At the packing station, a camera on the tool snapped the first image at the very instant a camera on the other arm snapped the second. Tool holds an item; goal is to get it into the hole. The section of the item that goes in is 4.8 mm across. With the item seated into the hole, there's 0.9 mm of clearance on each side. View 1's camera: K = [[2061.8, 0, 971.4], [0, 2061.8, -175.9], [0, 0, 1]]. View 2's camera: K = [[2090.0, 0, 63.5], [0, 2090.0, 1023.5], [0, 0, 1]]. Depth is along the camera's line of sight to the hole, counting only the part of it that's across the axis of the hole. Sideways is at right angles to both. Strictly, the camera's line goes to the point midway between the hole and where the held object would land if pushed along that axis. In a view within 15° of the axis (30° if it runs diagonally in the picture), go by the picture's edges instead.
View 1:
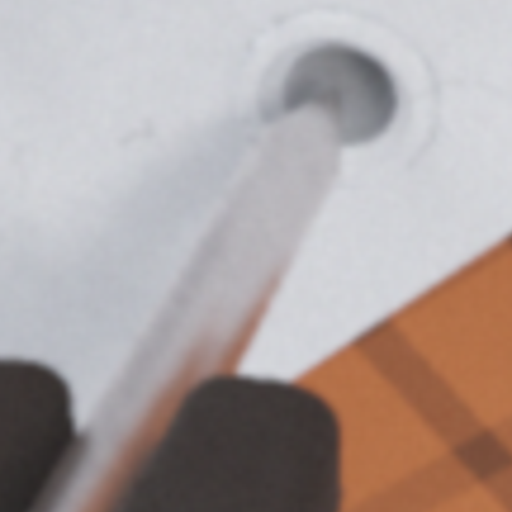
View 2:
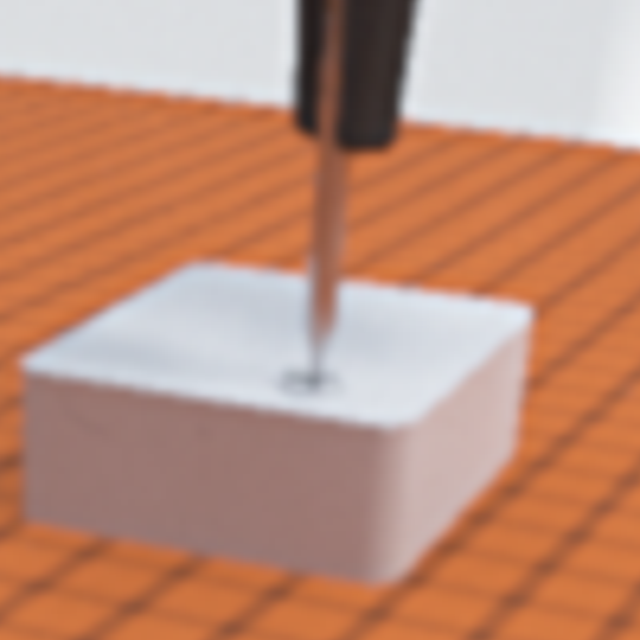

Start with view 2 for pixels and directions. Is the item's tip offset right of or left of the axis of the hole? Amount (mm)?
right, 0.8 mm
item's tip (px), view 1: (334, 93)
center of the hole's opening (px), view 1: (334, 106)
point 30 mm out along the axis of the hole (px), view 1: (145, 443)
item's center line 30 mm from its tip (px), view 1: (143, 432)
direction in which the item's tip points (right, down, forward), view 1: [-0.01, -0.37, 0.93]
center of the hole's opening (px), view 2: (310, 376)
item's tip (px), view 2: (316, 375)
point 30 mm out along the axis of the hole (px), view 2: (329, 154)
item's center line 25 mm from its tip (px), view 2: (331, 191)
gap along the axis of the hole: 0.2 mm
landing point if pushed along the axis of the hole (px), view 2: (316, 376)
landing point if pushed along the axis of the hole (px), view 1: (334, 92)
